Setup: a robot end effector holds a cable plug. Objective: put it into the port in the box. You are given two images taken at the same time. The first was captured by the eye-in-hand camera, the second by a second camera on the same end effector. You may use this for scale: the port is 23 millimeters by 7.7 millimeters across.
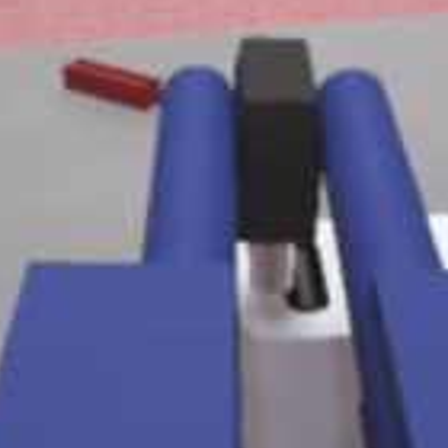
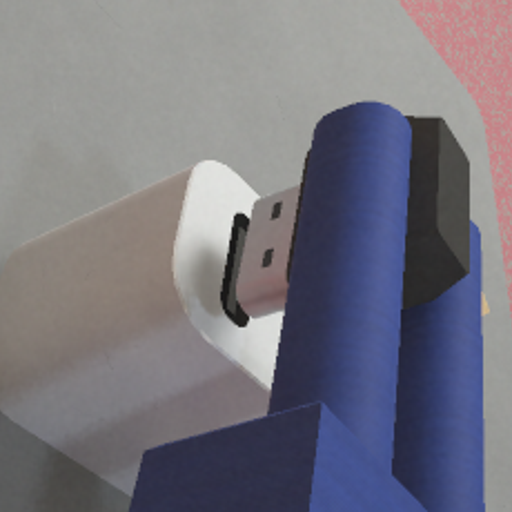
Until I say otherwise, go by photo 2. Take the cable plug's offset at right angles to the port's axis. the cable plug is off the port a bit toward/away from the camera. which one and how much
toward, 9.2 mm
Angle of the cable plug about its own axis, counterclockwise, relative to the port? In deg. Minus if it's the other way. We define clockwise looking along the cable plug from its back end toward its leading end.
-1
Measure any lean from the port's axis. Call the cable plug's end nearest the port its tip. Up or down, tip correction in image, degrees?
Down 4°
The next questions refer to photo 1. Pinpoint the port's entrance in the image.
(303, 274)
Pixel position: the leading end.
(268, 254)
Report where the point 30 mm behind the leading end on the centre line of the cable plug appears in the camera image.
(276, 92)
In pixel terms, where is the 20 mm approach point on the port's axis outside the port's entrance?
(302, 174)
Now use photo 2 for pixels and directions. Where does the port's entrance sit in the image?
(241, 267)
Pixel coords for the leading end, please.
(256, 257)
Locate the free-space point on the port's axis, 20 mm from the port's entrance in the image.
(342, 226)
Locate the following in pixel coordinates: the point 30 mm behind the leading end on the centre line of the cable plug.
(428, 201)
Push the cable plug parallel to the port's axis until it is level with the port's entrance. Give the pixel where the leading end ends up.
(211, 275)
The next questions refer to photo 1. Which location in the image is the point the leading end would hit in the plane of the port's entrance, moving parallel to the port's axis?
(269, 297)
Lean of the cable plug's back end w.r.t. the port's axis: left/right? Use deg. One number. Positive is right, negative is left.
4
